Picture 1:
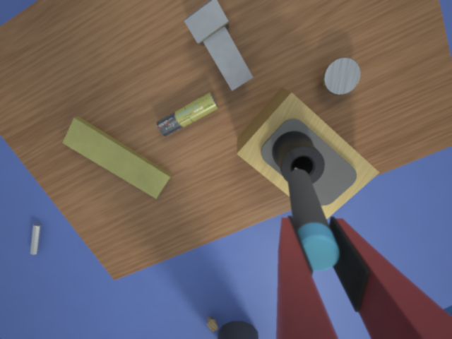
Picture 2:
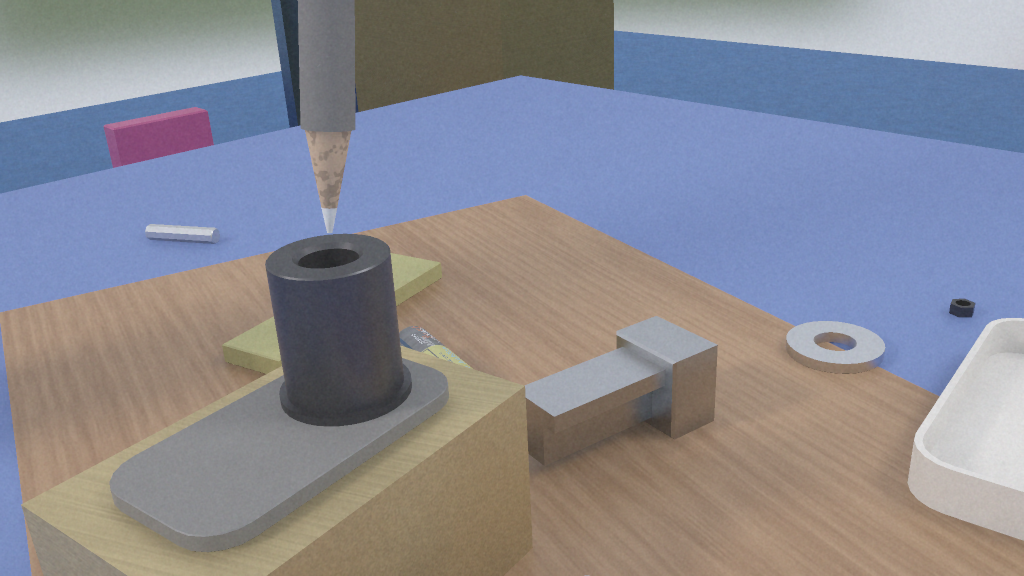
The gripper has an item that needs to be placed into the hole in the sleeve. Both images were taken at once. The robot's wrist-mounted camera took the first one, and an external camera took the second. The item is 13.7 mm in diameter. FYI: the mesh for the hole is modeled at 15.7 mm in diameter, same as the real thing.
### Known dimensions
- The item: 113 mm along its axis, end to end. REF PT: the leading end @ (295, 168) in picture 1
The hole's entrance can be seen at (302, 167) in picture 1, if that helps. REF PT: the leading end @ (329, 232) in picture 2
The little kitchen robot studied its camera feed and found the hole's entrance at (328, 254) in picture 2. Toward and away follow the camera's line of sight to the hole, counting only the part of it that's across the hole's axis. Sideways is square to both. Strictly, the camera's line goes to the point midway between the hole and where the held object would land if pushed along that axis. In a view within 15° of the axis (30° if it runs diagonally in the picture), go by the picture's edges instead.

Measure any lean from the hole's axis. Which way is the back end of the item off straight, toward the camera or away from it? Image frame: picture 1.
Toward the camera, by 9°.
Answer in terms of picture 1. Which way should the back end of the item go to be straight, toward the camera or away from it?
Away from the camera, by 9°.
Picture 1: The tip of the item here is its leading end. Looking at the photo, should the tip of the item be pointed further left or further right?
It should be pointed further left.
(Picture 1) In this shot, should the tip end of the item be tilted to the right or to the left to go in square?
It should be tilted to the left.
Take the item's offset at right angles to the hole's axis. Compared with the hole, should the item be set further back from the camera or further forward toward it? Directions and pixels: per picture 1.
Further back
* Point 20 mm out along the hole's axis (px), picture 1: (309, 177)
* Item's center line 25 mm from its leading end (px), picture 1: (298, 178)
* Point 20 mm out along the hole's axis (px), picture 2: (317, 180)
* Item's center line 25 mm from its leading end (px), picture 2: (328, 137)
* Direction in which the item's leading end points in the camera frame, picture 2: [-0.04, 0.96, 0.27]
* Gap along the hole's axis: 4.0 mm
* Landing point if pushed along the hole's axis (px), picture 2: (331, 246)
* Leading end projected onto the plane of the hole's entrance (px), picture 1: (294, 166)
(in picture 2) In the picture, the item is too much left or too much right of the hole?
Too much right
